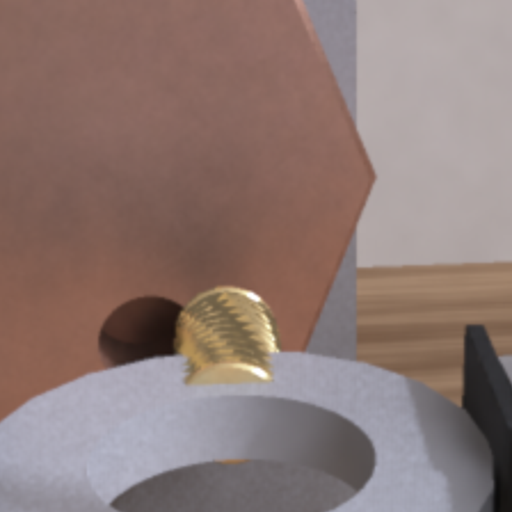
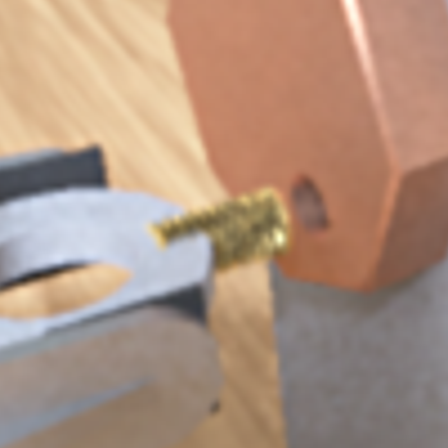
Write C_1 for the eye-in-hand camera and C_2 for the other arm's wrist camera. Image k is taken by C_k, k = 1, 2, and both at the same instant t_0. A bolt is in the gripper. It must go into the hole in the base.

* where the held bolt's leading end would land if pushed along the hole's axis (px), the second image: [332, 200]
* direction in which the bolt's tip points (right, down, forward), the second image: [0.86, -0.24, 0.46]
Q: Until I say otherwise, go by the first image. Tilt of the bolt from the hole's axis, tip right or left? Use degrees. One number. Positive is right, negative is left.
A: 7
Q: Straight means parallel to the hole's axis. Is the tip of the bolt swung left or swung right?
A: It's swung right.
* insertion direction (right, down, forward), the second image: [0.78, -0.28, 0.56]
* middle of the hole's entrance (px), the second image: [309, 206]
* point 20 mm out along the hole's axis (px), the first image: [173, 432]
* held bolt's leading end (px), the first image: [227, 333]
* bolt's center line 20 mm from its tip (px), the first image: [231, 429]
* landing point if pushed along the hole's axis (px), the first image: [214, 299]
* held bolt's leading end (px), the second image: [279, 220]
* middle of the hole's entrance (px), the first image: [149, 344]
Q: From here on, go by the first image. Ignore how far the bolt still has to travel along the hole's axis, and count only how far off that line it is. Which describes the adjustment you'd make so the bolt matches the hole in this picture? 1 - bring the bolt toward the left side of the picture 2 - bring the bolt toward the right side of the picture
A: 1
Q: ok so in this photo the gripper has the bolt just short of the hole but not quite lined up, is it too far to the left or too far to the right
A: too far to the right
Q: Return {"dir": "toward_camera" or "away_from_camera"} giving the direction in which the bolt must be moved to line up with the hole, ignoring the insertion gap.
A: {"dir": "away_from_camera"}
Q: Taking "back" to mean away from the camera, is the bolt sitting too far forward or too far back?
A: too far forward
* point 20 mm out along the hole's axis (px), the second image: [184, 254]
